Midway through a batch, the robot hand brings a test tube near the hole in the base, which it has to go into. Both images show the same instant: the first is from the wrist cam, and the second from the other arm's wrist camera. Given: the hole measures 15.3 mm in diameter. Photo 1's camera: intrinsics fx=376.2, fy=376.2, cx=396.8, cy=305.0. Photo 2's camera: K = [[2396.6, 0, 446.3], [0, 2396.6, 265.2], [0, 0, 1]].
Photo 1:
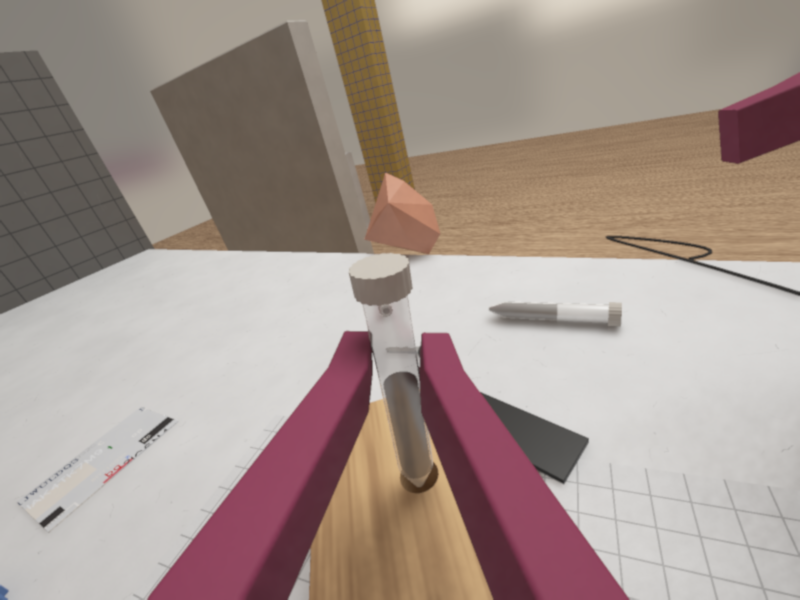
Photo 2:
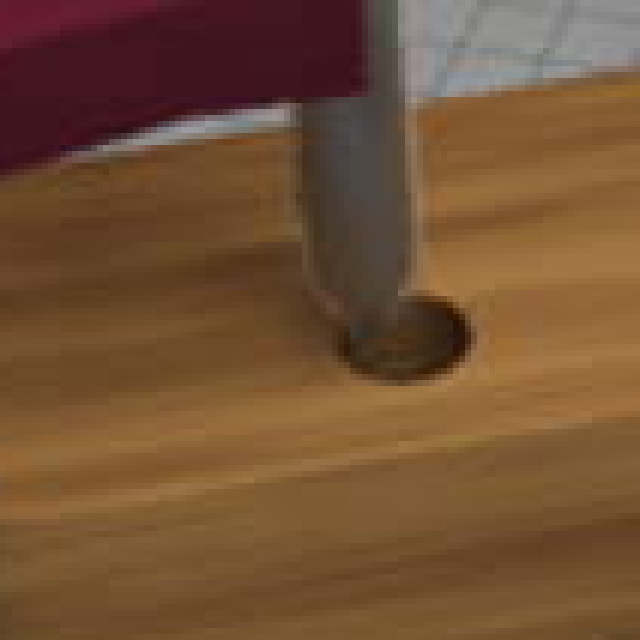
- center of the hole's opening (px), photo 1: (419, 474)
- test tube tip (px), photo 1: (419, 483)
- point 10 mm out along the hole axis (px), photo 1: (413, 457)
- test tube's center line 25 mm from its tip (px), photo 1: (410, 436)
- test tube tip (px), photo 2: (369, 337)
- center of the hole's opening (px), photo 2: (403, 337)
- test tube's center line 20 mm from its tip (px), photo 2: (358, 207)
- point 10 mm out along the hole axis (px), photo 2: (398, 268)
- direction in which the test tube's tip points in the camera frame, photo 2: [0.04, 0.70, 0.71]
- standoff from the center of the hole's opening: 0.3 mm
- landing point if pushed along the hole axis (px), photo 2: (370, 339)
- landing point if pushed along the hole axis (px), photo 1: (419, 483)
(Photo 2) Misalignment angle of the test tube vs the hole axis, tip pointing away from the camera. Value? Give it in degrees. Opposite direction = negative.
+5.1
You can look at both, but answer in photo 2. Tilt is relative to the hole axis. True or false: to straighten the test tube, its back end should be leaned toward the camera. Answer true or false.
false
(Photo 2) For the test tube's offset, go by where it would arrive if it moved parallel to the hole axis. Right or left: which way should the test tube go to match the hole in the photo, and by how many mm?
Right, 3.7 mm
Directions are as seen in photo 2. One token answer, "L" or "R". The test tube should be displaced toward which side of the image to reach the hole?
R
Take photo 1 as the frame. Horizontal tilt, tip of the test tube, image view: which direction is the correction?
Right
